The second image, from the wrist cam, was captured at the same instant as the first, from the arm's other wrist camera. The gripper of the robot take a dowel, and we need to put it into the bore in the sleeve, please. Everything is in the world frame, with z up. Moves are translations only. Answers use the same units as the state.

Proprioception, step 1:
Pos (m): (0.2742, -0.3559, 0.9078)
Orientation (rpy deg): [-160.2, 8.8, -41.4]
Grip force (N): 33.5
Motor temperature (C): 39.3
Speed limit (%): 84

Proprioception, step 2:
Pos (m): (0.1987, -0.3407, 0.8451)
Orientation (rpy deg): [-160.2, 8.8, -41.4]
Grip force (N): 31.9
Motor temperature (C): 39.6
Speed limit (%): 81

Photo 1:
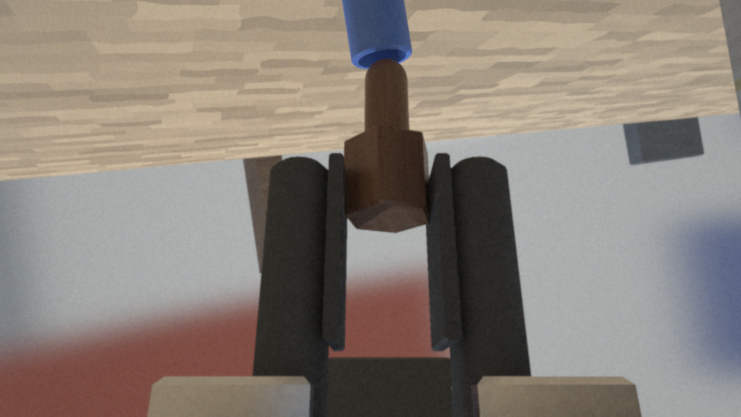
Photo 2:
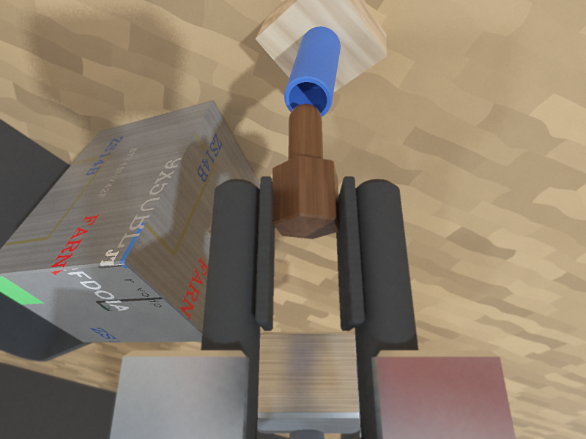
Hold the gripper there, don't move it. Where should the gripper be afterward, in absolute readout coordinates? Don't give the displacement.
(0.1987, -0.3407, 0.8451)

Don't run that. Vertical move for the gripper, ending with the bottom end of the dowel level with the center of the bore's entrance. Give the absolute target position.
(0.1987, -0.3407, 0.8436)
